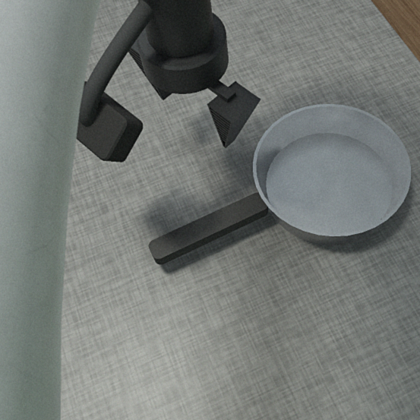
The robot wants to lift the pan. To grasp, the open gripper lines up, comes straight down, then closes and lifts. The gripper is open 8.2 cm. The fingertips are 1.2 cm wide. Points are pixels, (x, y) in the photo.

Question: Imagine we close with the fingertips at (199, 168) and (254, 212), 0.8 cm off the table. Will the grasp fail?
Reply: Yes
